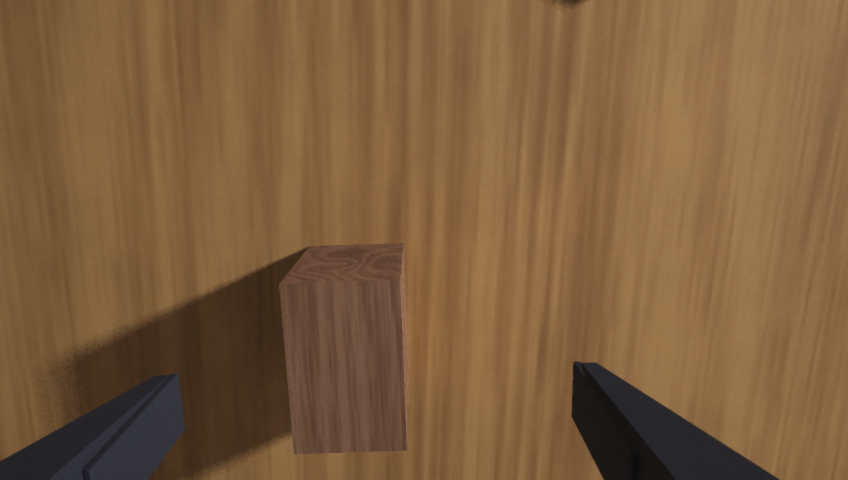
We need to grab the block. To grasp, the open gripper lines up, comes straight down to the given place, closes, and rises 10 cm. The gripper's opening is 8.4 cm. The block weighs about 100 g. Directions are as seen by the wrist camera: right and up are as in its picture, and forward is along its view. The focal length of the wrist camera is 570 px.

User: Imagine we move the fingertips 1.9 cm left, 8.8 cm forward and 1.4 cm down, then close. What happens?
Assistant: It's held firmly, and lifts cleanly.
